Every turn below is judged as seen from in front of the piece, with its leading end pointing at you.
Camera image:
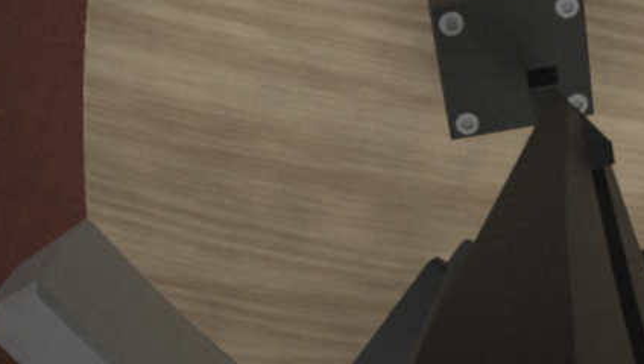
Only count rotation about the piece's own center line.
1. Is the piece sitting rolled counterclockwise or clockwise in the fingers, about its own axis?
Counterclockwise
